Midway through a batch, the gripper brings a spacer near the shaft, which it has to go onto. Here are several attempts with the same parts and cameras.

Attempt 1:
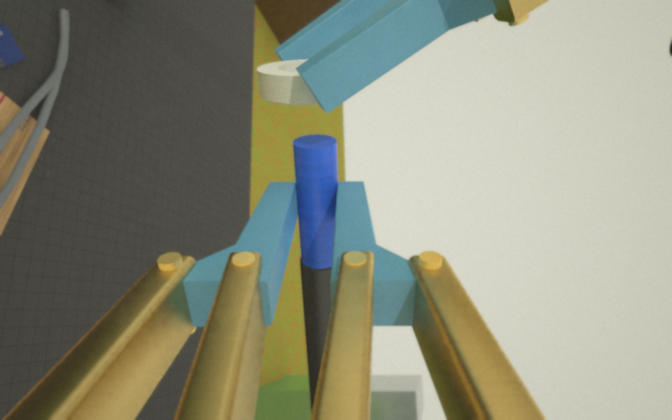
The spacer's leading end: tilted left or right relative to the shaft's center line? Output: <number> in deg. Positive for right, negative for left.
0

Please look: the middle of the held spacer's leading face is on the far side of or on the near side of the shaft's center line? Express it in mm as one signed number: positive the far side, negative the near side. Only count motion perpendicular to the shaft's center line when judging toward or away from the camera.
6

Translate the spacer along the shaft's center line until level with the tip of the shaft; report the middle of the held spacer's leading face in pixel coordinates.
(310, 134)

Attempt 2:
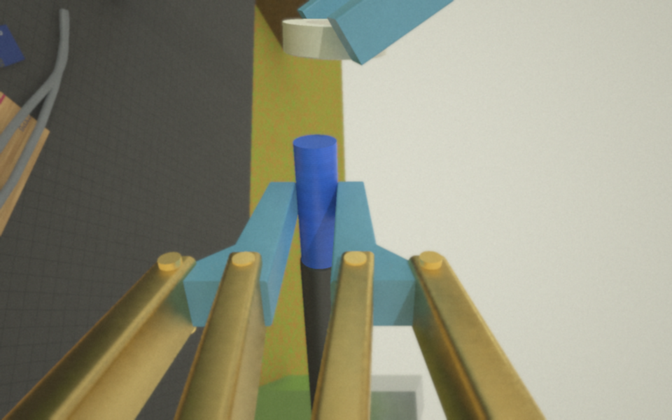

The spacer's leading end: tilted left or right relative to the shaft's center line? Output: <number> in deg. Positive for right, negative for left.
-3

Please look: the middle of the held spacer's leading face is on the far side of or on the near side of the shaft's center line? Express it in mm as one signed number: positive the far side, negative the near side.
2

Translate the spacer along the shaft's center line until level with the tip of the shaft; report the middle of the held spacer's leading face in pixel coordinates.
(337, 138)

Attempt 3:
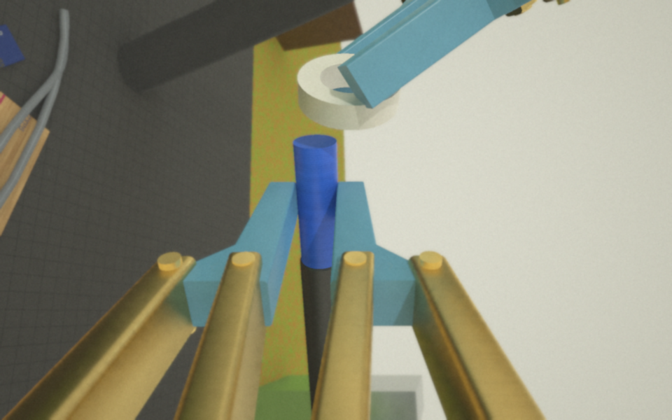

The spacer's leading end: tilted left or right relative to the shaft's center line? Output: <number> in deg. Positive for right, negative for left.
-3

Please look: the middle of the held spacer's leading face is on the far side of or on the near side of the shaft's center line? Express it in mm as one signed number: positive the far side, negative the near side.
-1

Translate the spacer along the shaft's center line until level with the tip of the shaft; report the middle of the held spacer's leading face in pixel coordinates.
(348, 141)

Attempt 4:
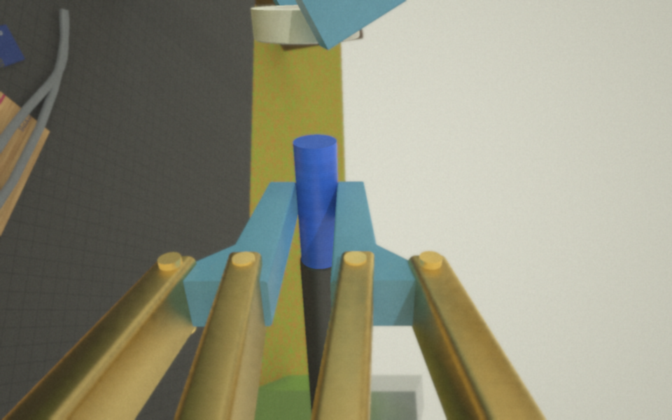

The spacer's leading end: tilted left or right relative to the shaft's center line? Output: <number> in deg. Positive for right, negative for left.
0

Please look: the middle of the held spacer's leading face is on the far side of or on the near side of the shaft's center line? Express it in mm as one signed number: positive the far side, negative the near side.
2

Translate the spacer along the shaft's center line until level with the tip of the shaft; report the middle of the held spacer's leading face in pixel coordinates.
(312, 139)

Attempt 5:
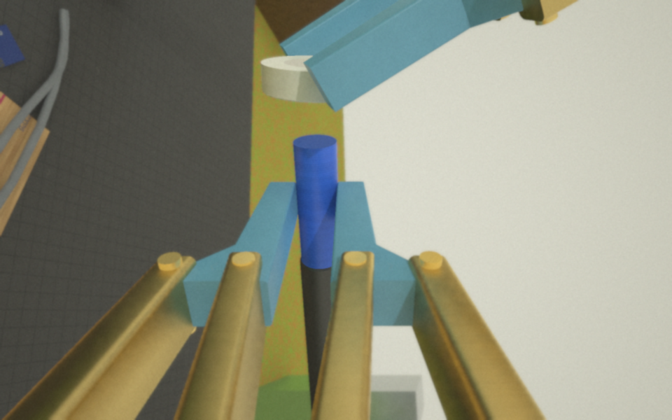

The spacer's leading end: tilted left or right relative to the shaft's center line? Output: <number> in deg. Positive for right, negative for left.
-3

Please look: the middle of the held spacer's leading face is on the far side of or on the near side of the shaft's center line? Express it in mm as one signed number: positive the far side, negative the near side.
-2

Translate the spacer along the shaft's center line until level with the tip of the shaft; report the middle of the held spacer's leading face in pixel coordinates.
(316, 143)

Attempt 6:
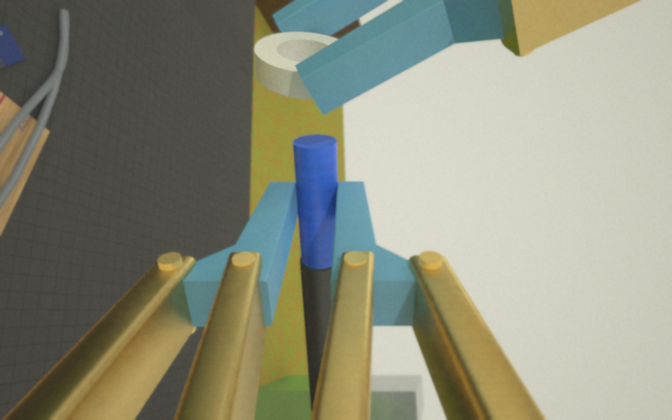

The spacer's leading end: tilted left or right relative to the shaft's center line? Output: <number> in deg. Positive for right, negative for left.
-5

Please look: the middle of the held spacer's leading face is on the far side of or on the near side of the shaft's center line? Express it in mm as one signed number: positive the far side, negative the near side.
6

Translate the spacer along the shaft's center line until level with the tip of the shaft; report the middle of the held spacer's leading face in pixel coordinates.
(308, 134)

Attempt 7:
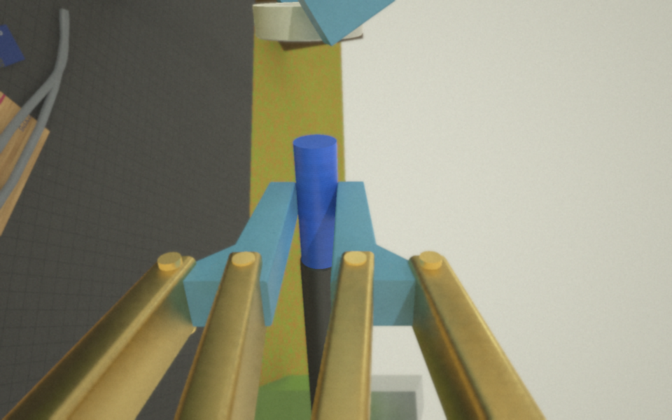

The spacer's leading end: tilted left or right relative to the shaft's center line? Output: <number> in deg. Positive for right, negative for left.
0

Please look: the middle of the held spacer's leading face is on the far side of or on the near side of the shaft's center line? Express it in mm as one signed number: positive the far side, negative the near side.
0

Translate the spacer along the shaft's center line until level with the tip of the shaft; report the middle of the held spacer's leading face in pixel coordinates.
(314, 141)

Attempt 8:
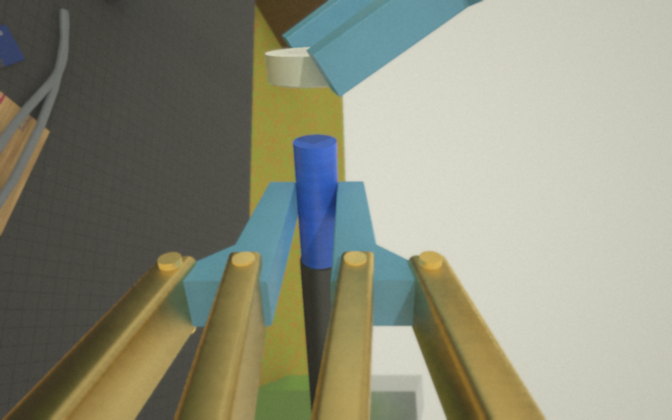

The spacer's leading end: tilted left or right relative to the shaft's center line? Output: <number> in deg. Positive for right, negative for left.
1

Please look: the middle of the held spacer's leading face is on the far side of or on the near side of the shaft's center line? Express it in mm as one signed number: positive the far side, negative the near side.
2

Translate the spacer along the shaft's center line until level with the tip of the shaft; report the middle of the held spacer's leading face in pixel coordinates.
(320, 138)
